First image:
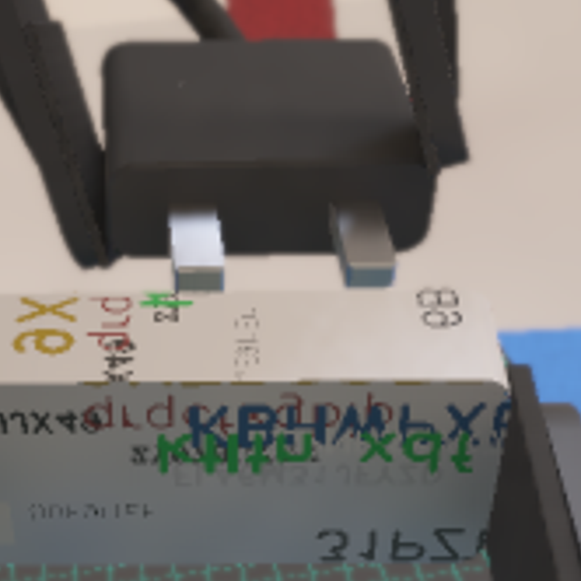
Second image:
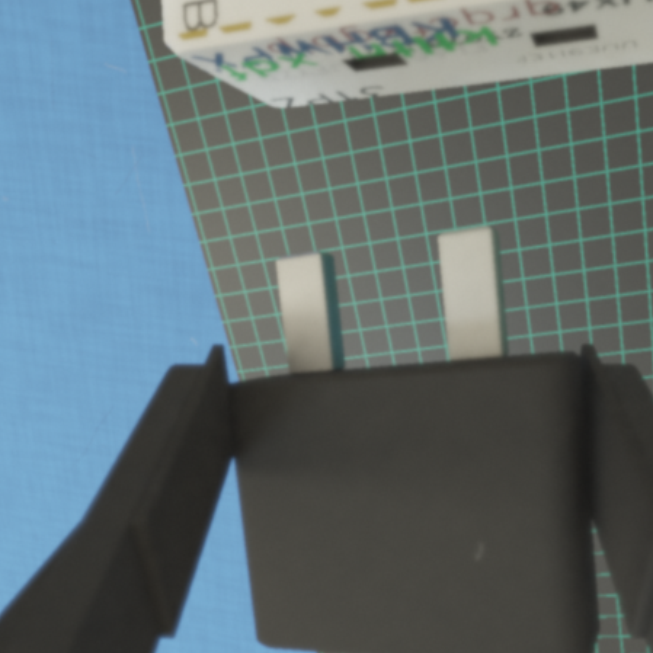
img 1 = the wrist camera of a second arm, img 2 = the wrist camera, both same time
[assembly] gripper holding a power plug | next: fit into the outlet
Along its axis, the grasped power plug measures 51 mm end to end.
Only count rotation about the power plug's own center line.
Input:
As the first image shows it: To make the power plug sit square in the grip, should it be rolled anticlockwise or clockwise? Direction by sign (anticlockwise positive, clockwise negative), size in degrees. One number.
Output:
+21
